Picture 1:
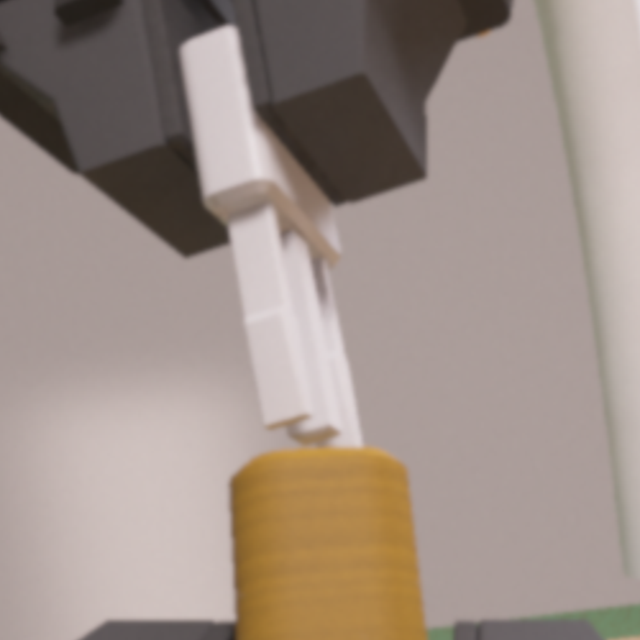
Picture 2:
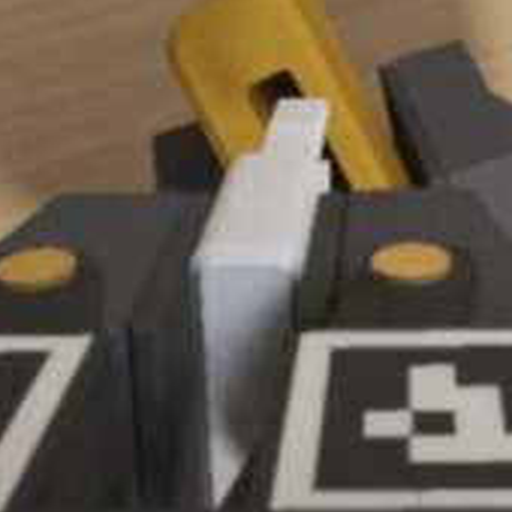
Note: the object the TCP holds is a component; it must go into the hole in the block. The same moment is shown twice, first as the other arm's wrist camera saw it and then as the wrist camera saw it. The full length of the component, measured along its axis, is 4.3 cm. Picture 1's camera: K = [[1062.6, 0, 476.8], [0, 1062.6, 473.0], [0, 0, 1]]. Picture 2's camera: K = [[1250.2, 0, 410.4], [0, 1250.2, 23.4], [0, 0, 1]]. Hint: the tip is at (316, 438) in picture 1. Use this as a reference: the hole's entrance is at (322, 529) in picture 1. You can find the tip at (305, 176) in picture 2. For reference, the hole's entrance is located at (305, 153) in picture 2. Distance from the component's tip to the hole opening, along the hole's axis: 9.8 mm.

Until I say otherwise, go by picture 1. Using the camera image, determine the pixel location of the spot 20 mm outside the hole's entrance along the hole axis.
(307, 352)
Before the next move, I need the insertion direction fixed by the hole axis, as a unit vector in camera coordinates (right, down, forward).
[0.13, 0.92, -0.36]
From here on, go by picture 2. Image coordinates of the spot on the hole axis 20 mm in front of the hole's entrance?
(298, 199)
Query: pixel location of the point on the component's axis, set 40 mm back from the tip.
(256, 381)
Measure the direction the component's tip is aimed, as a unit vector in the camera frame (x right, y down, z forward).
[0.00, -0.23, 0.97]
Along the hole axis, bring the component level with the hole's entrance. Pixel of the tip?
(308, 155)
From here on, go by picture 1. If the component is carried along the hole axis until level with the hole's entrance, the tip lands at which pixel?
(323, 528)
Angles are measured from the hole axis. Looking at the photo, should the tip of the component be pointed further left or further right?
It should be pointed further left.
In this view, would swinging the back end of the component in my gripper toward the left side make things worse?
Yes
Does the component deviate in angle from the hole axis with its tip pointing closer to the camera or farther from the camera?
farther
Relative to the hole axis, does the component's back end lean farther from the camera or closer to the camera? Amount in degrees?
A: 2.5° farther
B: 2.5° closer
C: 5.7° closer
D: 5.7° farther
C
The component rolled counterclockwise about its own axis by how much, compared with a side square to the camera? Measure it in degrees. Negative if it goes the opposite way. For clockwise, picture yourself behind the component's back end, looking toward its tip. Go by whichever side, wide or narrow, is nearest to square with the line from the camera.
-19.1
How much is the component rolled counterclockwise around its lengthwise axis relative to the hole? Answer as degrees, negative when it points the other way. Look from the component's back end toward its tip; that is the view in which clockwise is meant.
-25.8
